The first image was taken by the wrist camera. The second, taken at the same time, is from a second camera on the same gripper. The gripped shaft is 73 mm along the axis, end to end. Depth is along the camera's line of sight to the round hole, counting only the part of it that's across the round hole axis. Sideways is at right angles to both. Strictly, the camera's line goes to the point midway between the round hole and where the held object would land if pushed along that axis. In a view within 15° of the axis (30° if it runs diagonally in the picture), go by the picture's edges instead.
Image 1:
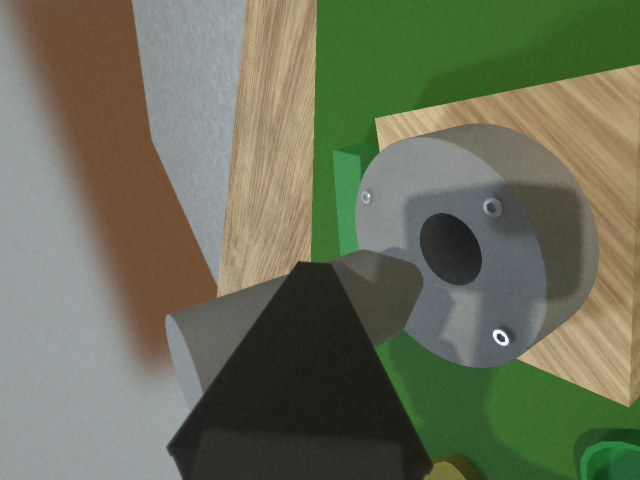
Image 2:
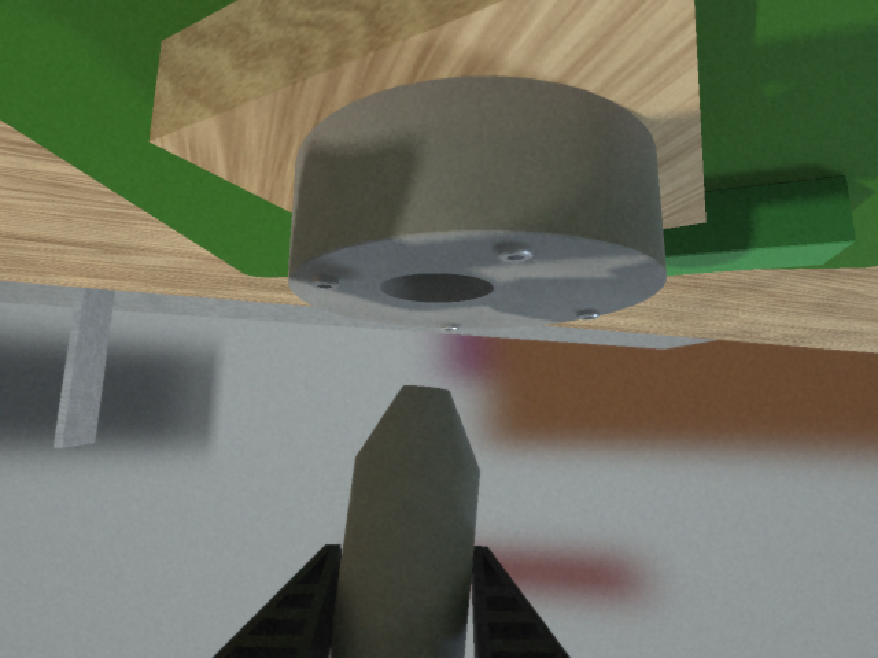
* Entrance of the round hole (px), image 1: [448, 249]
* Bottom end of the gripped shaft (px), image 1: [410, 277]
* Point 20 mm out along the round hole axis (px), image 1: [408, 267]
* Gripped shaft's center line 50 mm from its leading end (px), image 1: [277, 335]
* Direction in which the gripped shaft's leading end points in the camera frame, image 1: [0.81, -0.23, 0.54]
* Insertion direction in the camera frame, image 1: [0.84, -0.29, 0.46]
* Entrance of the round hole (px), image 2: [436, 289]
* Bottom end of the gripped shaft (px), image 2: [426, 388]
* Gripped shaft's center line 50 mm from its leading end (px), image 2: [399, 629]
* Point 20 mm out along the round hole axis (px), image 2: [436, 370]
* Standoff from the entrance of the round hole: 25 mm
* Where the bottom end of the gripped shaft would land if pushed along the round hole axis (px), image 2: [427, 283]
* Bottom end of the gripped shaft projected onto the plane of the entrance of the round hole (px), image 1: [460, 253]
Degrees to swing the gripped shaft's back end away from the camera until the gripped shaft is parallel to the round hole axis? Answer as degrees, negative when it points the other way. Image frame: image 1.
6
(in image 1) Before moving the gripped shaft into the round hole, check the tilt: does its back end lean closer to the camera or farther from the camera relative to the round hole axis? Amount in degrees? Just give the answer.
Closer, 6 degrees
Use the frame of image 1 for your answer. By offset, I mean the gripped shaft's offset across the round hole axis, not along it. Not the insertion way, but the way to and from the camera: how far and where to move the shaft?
5 mm farther from the camera
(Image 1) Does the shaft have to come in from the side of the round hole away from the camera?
No
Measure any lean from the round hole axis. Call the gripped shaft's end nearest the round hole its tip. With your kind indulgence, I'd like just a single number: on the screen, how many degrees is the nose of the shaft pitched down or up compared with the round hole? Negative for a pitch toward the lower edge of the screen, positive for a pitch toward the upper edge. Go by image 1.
-2°
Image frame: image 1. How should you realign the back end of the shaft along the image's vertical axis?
Tilt it down
